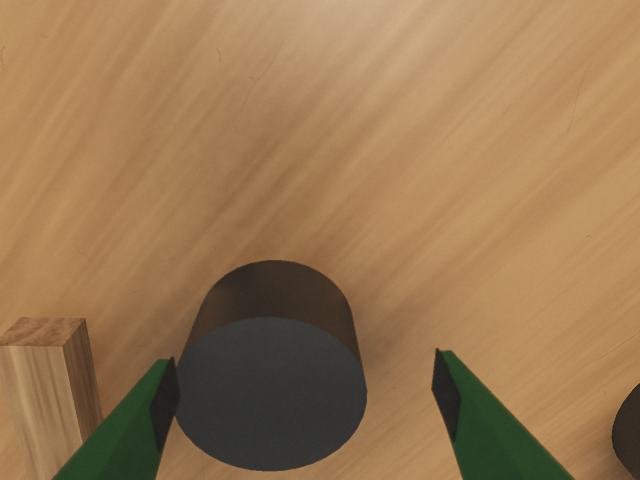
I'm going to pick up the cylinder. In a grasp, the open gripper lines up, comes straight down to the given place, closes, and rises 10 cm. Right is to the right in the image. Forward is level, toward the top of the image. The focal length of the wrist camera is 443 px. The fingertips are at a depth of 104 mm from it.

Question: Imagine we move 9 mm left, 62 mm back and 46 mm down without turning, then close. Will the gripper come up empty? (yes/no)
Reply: yes

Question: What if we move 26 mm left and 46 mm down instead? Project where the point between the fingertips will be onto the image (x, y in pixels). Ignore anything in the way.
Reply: (223, 283)

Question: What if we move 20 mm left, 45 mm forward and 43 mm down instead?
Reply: (232, 146)

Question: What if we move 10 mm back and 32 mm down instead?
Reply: (305, 332)

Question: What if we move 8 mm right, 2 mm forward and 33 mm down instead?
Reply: (332, 295)
